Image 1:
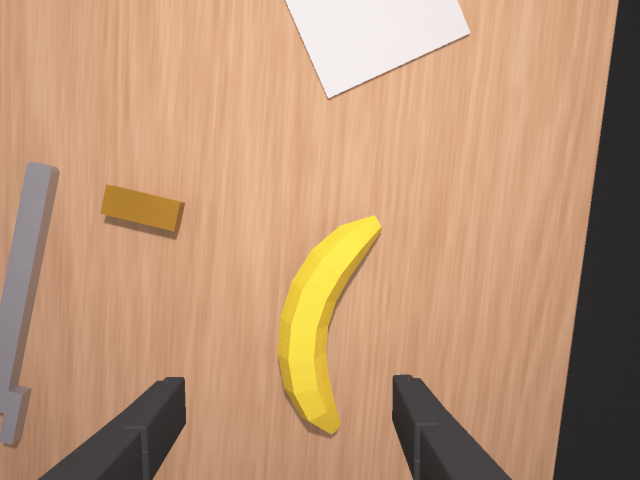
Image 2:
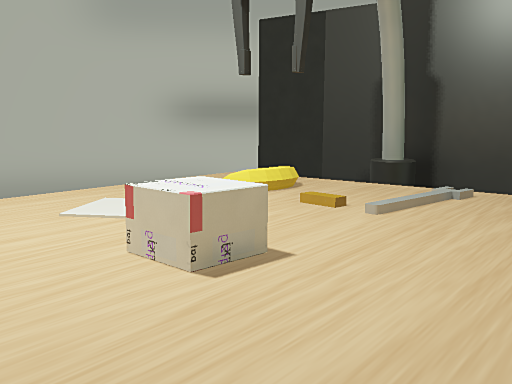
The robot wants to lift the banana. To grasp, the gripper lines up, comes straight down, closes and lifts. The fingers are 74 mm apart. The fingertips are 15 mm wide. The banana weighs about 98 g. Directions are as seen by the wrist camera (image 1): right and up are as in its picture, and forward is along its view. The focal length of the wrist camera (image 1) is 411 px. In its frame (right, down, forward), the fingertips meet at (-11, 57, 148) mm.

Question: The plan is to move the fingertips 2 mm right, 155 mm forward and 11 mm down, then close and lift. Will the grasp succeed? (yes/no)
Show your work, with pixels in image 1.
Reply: Open fingertips: (257, 332) and (357, 331)
Their height above the table: 6 mm
Way in: clear.
The fingers overlap it by 24 mm from their tips.
Width at the pads: 35 mm
Once gripped, the pads press on it head-on.
Weight: about 98 g
Center of mass: (316, 323), 13 mm horizontally from the middle of where it's gripped
The pads can hold that.
Answer: yes

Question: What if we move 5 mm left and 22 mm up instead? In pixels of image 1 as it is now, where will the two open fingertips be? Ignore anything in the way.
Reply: (171, 339) and (377, 337)

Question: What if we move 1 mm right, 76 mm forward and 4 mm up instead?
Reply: (233, 338) and (369, 337)
